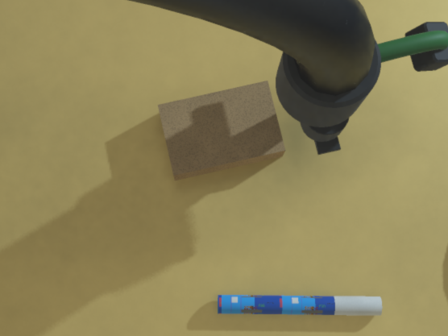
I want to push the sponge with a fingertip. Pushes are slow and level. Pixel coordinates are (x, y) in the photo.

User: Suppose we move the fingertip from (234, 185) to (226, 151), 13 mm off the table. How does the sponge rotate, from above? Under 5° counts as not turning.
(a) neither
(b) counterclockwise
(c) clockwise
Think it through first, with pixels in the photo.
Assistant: In the photo, it goes mostly up.
The center of mass is at (220, 131).
The push's line passes through the center of mass.
Pushing up, through the center of mass, slides it with almost no turn.
Answer: a
